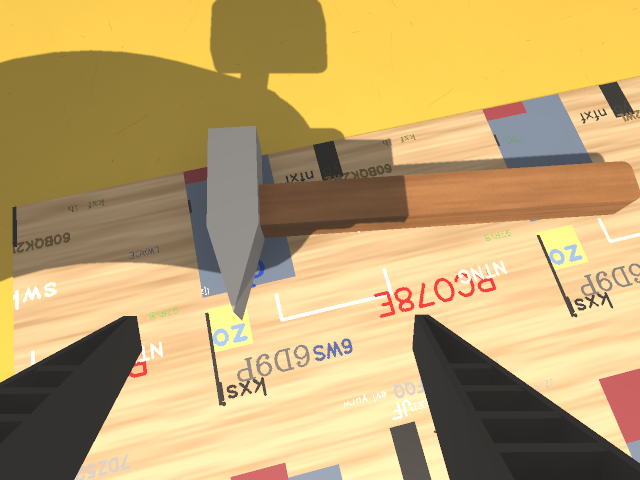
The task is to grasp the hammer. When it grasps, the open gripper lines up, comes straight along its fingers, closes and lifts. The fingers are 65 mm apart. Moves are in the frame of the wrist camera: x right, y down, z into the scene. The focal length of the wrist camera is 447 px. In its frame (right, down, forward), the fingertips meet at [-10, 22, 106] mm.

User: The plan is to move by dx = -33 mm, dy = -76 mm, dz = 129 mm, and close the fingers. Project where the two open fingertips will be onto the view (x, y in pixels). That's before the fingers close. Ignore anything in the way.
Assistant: [176, 136] and [299, 136]

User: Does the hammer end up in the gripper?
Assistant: Yes.
